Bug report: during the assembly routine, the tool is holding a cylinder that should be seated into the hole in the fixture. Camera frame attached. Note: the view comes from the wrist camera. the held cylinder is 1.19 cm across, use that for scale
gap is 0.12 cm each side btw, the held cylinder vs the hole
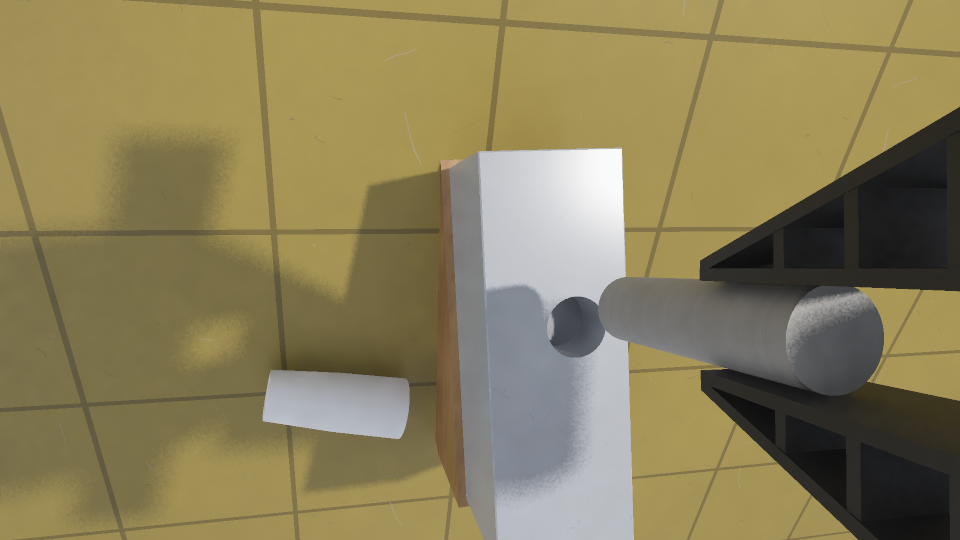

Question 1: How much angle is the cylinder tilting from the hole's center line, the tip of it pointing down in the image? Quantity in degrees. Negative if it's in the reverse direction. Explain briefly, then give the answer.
Tip at [628, 308]
50 mm back along its center line: [825, 337]
If it were straight, that would be at [828, 367]
The difference has a component of 26.2 px up in the image
At about 9.28 px/mm, that's 26.2 / 9.28 = 2.8 mm
Its rear end leans asin(2.8 / 50) = 3° that way, so its tip points down in the image
Final answer: +3
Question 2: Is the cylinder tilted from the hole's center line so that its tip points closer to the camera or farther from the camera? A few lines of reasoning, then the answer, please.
Tip at [628, 308]
50 mm back along its center line: [825, 337]
If it were straight, that would be at [828, 367]
The difference has a component of 12.4 px closer to the camera
At about 7.97 px/mm, that's 12.4 / 7.97 = 1.6 mm
Its rear end leans asin(1.6 / 50) = 2° that way, so its tip points farther from the camera
Final answer: Farther
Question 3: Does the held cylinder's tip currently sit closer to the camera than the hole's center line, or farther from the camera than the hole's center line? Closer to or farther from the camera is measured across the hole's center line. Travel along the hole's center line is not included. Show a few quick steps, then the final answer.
Tip at [628, 308], hole at [576, 327]
Gap along the axis ≈ 27.1 mm
Pushed straight in, it lands at [576, 293]
Its miss has a component of 11.3 px closer to the camera
Scale that way ≈ 4.12 px/mm
Offset = 11.3 / 4.12 = 2.7 mm
Final answer: Closer
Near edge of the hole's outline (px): [549, 317]
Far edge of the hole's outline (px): [603, 336]
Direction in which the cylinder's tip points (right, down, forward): [-0.19, 0.00, 0.98]
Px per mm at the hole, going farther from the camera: 4.1
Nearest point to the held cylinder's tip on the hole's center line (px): [627, 349]
